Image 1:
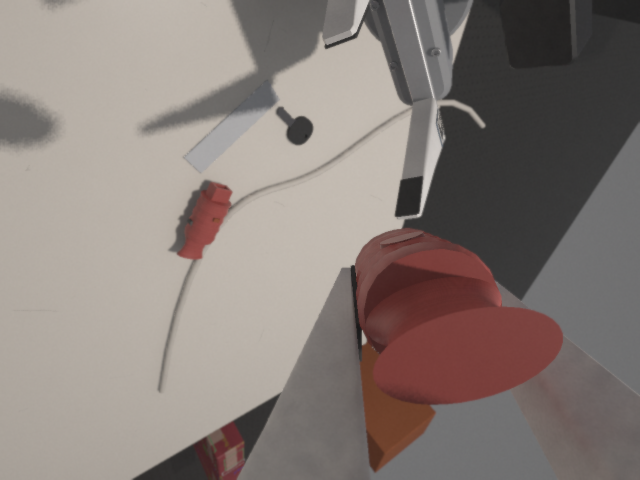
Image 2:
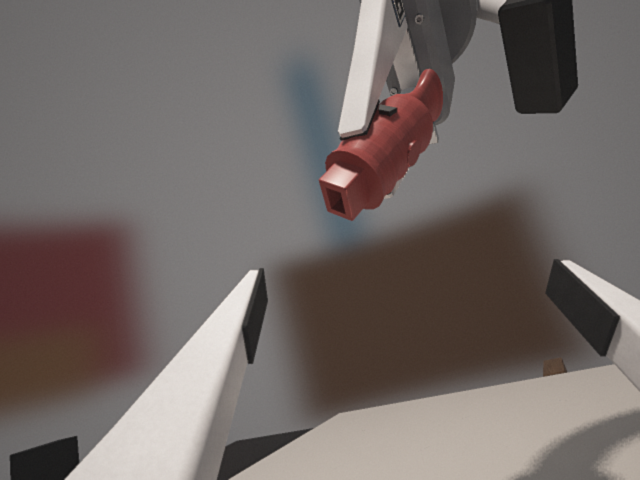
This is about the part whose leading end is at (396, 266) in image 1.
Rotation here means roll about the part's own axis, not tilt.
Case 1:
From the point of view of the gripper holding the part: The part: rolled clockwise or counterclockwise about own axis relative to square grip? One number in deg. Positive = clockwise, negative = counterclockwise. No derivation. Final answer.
-14
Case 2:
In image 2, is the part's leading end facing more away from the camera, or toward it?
Toward
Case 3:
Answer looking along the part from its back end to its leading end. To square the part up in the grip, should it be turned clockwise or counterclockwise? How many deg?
14° clockwise
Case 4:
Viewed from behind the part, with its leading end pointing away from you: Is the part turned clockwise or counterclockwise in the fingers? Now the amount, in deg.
14° counterclockwise
